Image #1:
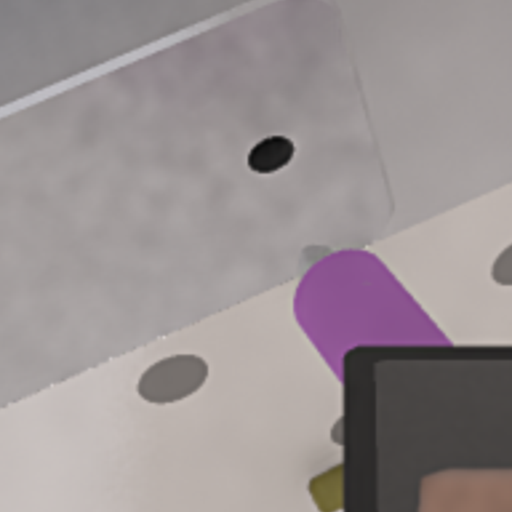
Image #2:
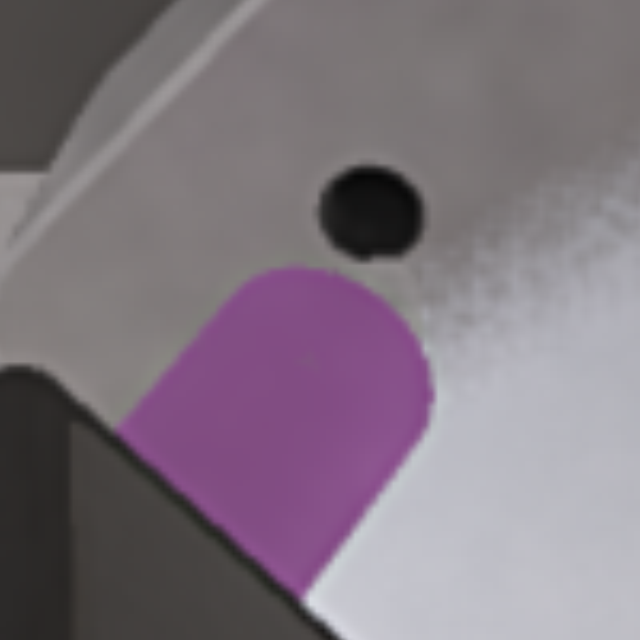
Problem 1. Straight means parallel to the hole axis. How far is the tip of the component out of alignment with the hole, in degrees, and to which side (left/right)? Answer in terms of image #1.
7 degrees, left
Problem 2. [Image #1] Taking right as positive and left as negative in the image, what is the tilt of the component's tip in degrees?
-7°
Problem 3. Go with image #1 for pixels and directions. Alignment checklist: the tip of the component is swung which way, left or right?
left
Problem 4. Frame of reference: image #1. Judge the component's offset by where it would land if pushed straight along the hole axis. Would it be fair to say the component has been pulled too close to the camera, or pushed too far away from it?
pushed
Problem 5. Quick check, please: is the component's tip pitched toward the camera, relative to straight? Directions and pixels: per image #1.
No
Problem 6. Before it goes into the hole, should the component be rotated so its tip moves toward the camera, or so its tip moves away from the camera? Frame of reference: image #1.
It should be rotated so its tip moves toward the camera.
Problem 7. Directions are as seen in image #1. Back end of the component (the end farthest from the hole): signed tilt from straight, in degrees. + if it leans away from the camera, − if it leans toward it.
-14°
